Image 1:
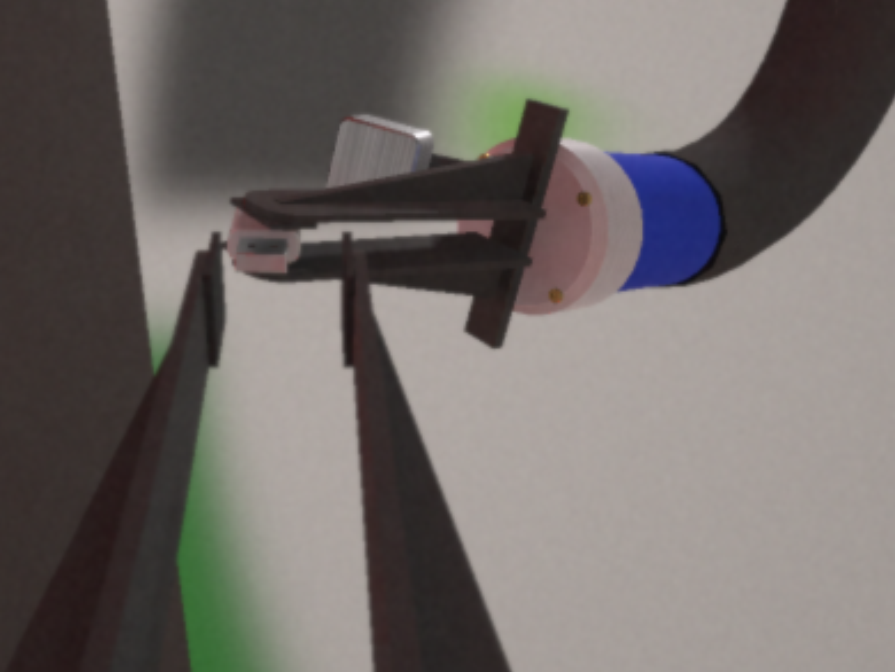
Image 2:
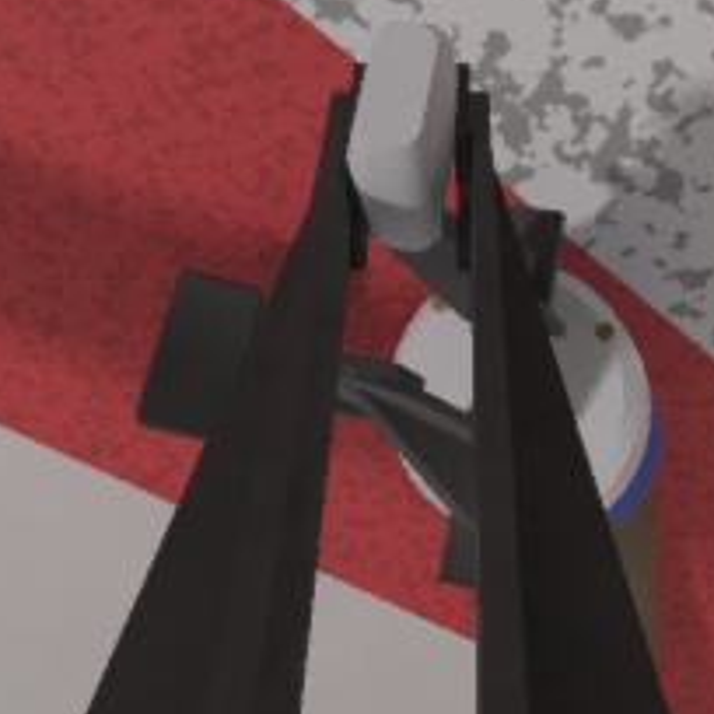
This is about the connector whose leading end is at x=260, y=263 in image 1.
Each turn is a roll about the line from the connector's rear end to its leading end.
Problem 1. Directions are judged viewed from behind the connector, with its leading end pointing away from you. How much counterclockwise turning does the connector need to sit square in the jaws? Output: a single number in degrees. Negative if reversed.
10

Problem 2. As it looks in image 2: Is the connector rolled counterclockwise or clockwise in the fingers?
clockwise
